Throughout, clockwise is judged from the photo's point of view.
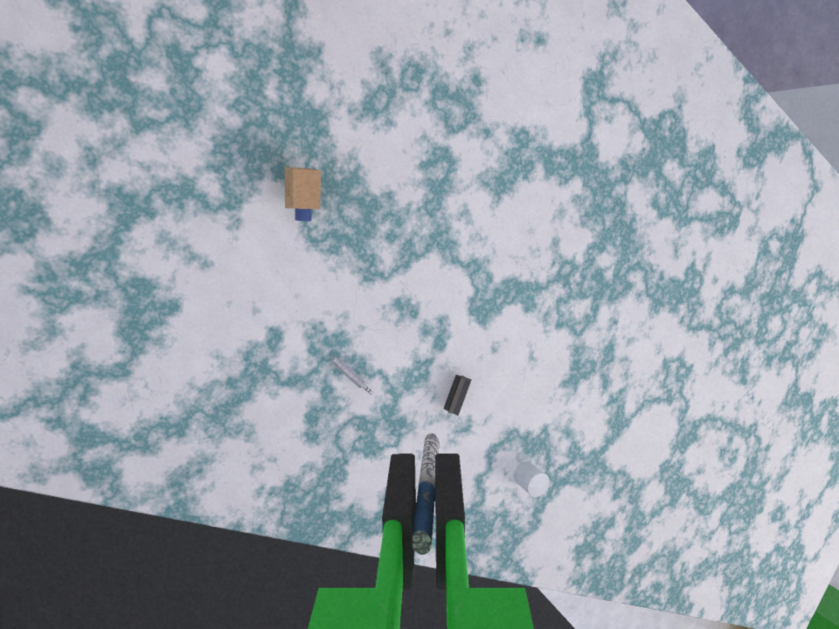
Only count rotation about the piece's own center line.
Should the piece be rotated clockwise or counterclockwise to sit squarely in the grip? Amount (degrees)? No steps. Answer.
clockwise, 7°
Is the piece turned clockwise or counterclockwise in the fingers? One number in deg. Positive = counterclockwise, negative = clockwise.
7
